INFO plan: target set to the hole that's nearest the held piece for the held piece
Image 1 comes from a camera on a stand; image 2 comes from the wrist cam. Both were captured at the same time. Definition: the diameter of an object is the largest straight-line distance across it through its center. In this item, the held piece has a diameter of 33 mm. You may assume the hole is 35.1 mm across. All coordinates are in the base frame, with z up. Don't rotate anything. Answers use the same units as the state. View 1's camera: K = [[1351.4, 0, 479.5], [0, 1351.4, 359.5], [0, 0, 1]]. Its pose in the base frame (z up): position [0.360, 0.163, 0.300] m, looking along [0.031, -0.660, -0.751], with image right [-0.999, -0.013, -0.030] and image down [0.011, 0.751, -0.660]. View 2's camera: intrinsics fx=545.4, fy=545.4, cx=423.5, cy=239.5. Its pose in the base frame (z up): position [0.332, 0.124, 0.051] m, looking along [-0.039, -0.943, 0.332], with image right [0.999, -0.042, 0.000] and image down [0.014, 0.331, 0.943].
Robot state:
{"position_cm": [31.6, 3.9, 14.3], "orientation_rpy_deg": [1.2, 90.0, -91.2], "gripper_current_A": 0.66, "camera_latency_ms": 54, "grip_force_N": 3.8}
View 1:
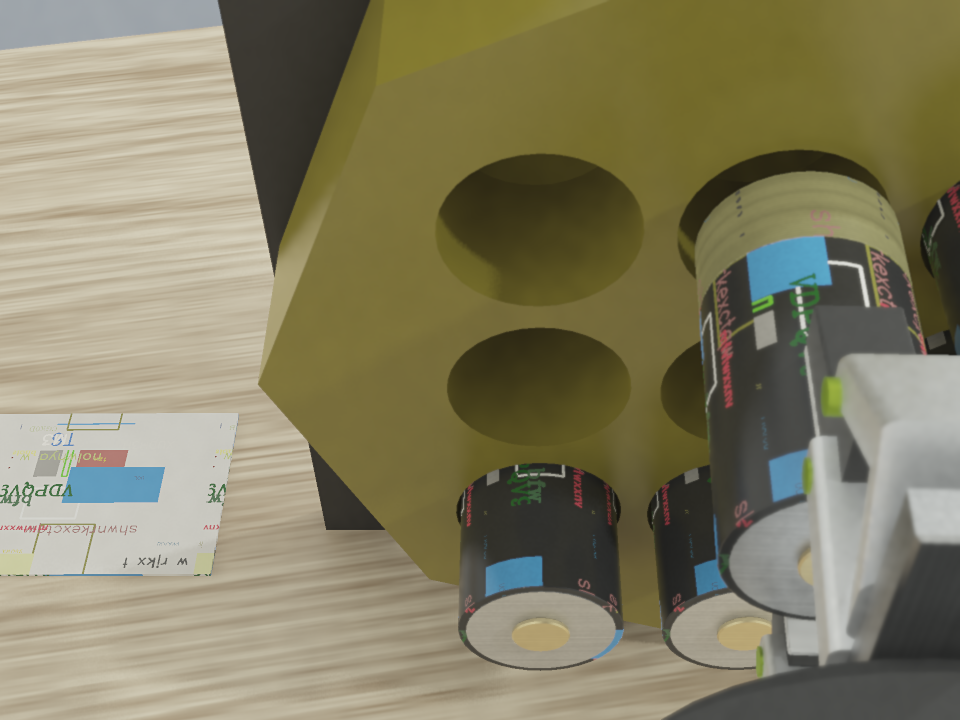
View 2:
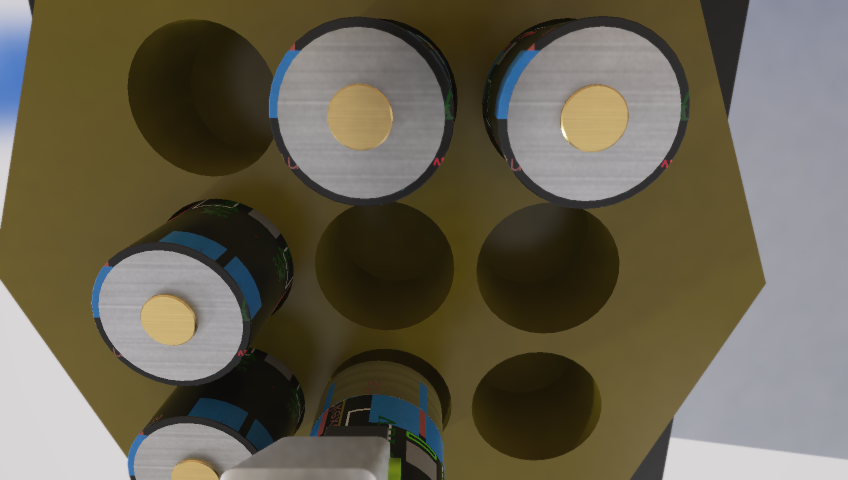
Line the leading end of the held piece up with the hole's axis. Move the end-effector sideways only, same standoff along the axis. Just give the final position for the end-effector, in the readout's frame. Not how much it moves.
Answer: [31.8, 3.9, 14.3]
